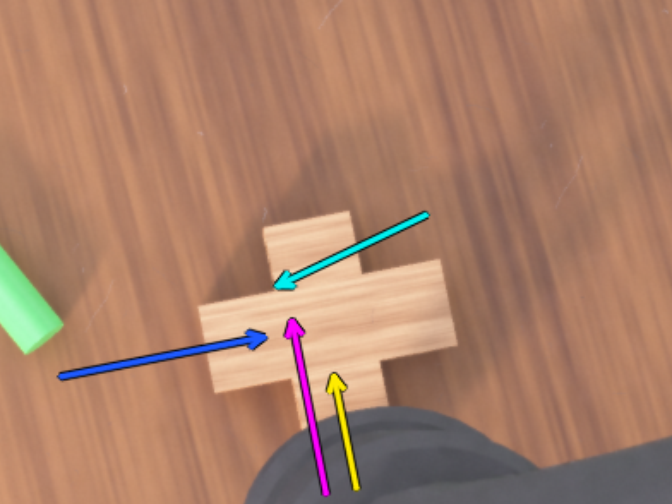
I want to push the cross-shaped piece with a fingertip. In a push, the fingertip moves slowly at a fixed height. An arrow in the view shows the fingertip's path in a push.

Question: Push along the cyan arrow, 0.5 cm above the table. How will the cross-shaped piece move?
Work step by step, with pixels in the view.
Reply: The push goes from (426, 214) to (277, 285).
In the view, it goes mostly left.
The center of mass is at (326, 327).
The push's line passes above the center of mass.
Pushing left, above the center of mass, turns it counterclockwise.
Answer: It slides, and turns counterclockwise by about 40° (seen from above).
